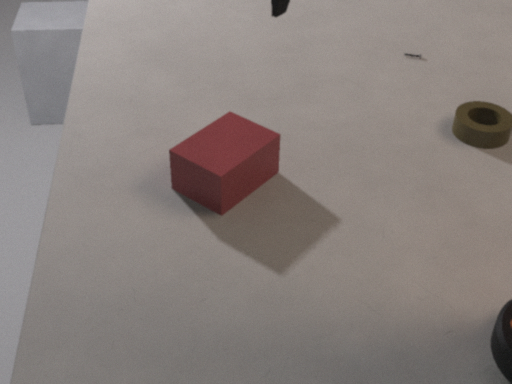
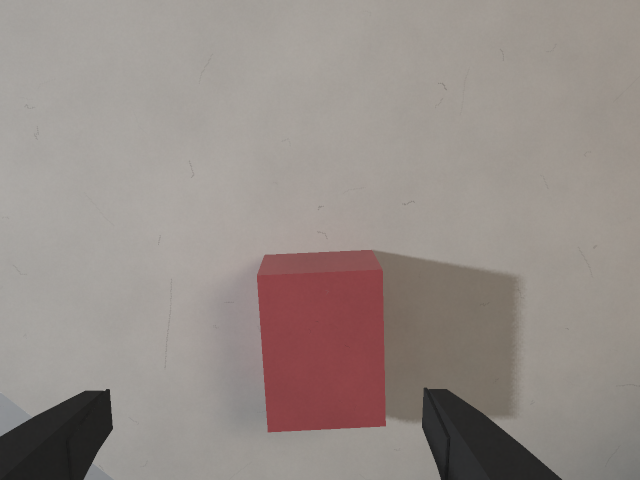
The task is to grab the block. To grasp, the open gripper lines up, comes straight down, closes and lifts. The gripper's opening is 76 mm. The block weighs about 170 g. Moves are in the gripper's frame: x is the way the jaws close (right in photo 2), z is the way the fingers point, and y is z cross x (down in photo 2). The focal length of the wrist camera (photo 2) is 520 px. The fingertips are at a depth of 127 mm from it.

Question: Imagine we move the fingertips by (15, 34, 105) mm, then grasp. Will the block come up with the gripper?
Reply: No

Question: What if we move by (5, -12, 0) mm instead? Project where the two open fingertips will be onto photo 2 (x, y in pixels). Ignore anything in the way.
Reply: (130, 363) and (446, 362)

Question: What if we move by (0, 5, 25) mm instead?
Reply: (145, 378) and (403, 377)

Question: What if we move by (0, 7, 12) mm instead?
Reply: (129, 411) and (412, 410)

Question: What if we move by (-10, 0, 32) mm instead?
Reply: (116, 354) and (366, 353)
